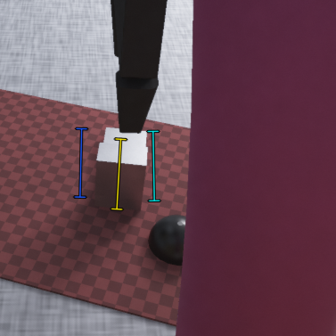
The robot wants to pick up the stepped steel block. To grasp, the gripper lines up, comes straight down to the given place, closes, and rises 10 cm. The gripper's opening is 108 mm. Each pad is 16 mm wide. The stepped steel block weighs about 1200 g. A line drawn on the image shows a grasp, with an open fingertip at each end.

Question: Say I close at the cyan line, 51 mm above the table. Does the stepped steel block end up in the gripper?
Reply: No
